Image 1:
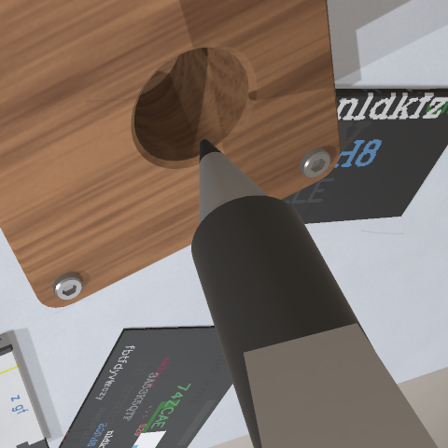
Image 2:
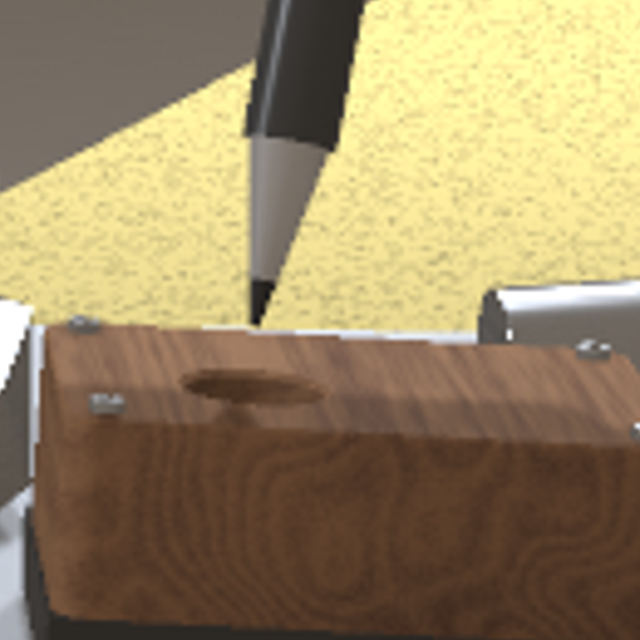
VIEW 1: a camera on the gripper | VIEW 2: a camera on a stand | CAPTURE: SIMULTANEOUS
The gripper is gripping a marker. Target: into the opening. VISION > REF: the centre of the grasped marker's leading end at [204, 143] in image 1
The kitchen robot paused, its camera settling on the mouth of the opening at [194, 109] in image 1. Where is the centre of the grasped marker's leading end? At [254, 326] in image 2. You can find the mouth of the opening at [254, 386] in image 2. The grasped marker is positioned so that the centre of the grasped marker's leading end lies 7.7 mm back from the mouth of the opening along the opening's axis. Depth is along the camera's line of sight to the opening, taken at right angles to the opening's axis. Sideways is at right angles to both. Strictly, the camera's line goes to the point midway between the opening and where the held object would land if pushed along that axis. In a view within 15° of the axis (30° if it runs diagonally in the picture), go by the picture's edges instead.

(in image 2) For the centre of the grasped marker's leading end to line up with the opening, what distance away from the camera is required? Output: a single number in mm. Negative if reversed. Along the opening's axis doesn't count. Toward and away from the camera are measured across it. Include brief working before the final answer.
Image 2: leading end at [254, 326], opening at [254, 386]
Image 1: leading end at [204, 143], opening at [194, 109]
Let g be the gap along the axis, d the offset away from image 2's camera, and s the offset to the right in image 2
s ≈ -0.6 mm
In image 2 it looks 8.1 mm out along the axis: 0.97 g + 0.23 d = 8.1
In image 1 it looks 2.4 mm across the axis (down is positive): 0.86 d - 0.51 s = 2.4
Solving: g = 7.8 mm, d = 2.4 mm
Final answer: -2.4

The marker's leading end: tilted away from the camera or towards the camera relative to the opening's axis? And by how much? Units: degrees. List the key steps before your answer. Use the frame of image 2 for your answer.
If it were straight, the marker would be seen about 78° from end-on
It's seen about 93° from end-on
Its rear end leans 93 - 78 = 15° away from the camera, so its leading end points towards the camera
Final answer: towards, 15 deg

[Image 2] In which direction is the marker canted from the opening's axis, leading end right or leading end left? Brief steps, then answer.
Leading end at [254, 326]
30 mm back along its center line: [296, 104]
If it were straight, that would be at [272, 104]
The difference has a component of 24.3 px right
At about 7.55 px/mm, that's 24.3 / 7.55 = 3.2 mm
Its rear end leans asin(3.2 / 30) = 6° that way, so its leading end points left
Final answer: left

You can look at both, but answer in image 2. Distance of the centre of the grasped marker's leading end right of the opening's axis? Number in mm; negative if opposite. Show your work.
Leading end at [254, 326], opening at [254, 386]
Gap along the axis ≈ 7.7 mm
Pushed straight in, it lands at [250, 382]
Its miss has a component of 4.3 px left
Scale that way ≈ 7.5 px/mm
Offset = 4.3 / 7.5 = 0.6 mm
Final answer: -0.6
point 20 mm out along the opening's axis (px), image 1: [265, 178]
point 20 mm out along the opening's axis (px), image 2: [265, 239]
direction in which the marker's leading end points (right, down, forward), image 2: [-0.19, 0.98, 0.00]
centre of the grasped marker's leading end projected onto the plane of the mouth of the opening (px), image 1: [180, 118]
